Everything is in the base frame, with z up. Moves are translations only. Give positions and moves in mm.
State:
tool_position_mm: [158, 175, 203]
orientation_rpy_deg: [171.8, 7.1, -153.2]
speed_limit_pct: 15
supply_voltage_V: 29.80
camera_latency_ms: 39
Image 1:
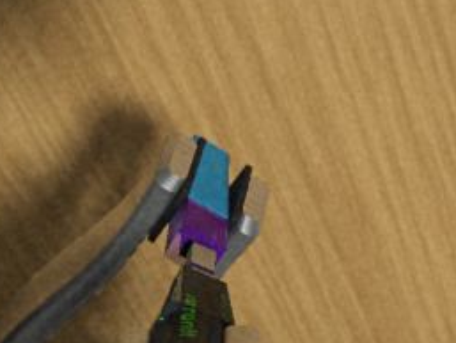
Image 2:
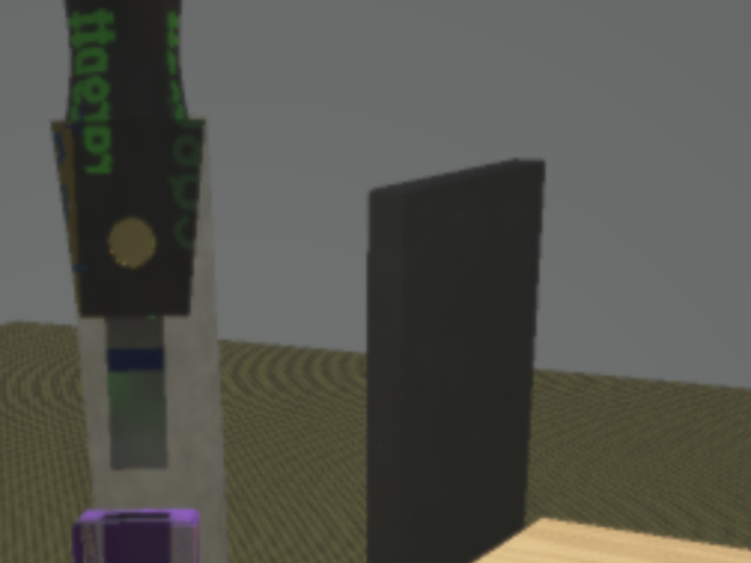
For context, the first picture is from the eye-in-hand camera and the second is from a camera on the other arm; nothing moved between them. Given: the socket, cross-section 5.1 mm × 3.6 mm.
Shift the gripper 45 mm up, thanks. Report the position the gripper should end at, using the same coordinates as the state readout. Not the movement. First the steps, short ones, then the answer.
Now at [158, 175, 203]
Move by [0, 0, 45]
x: 158 + 0 = 158
y: 175 + 0 = 175
z: 203 + 45 = 248
Final answer: [158, 175, 248]
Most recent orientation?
[171.8, 7.1, -153.2]
